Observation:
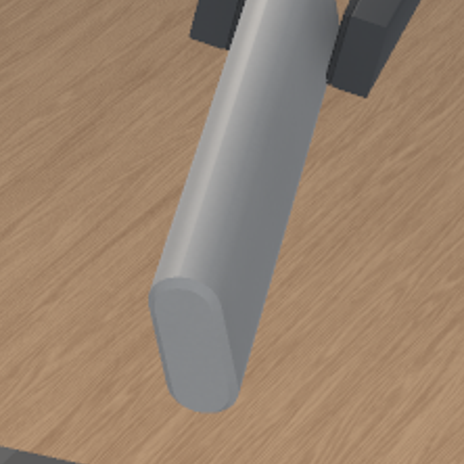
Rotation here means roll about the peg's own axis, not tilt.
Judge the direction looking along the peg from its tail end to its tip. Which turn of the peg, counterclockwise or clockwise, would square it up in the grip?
counterclockwise
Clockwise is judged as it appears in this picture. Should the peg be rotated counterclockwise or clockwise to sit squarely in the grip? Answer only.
clockwise
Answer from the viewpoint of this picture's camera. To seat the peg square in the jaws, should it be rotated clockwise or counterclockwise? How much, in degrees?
clockwise, 20°
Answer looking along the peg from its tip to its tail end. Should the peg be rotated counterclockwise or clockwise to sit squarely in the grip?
clockwise
